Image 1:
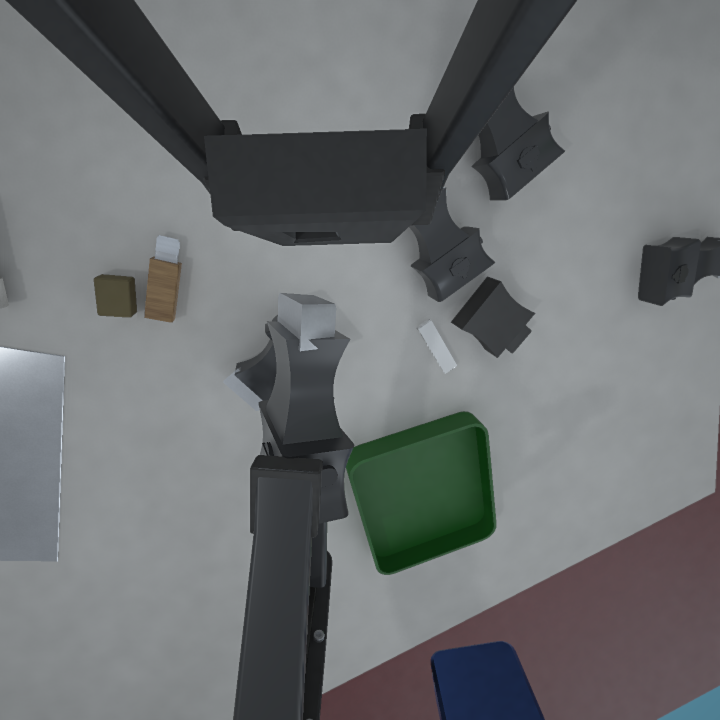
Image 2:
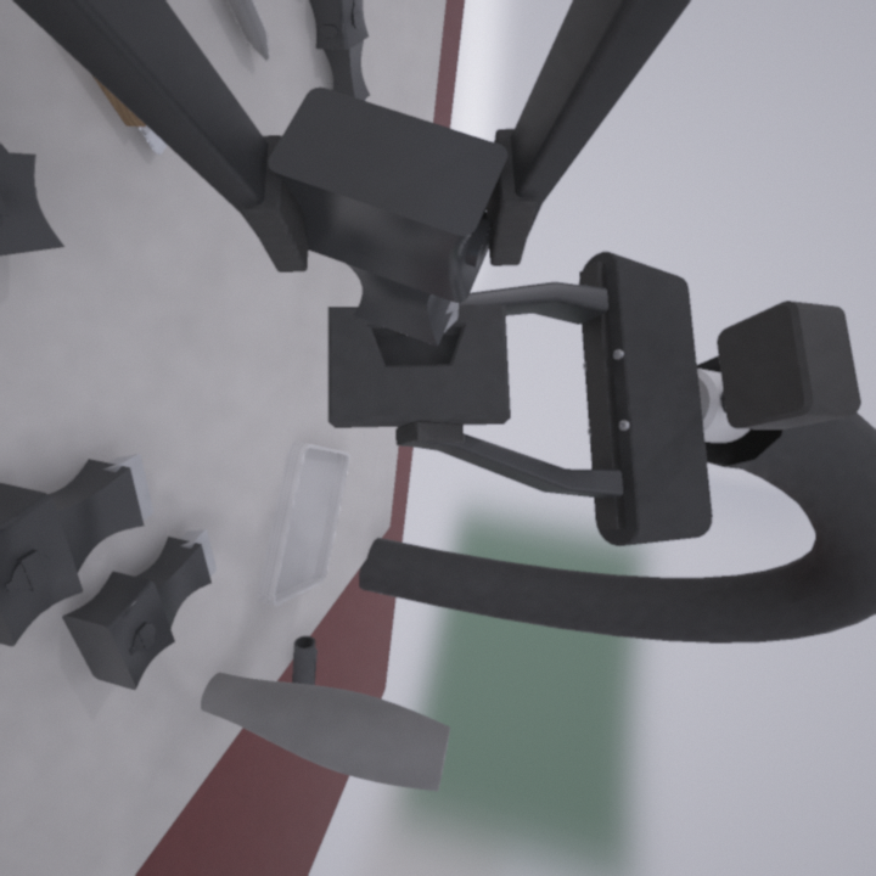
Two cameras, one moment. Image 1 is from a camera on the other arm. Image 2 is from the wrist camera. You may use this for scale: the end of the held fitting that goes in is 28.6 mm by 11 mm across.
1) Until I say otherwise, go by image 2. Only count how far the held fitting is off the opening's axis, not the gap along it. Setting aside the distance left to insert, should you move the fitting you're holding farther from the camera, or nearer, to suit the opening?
Nearer

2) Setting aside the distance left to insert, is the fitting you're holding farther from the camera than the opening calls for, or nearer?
Farther

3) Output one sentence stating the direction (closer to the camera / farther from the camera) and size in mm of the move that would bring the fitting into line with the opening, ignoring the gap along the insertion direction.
Move it 3 mm closer to the camera.

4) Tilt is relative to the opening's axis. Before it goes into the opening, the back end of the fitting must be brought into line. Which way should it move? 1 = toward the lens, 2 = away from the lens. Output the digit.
1

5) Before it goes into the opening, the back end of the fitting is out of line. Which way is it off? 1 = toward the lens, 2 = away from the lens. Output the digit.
2

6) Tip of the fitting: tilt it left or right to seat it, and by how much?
Left by 2°

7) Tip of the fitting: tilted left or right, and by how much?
Right by 2°

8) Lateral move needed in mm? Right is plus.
2 mm

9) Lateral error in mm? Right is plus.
-2 mm

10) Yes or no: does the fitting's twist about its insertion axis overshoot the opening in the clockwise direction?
Yes
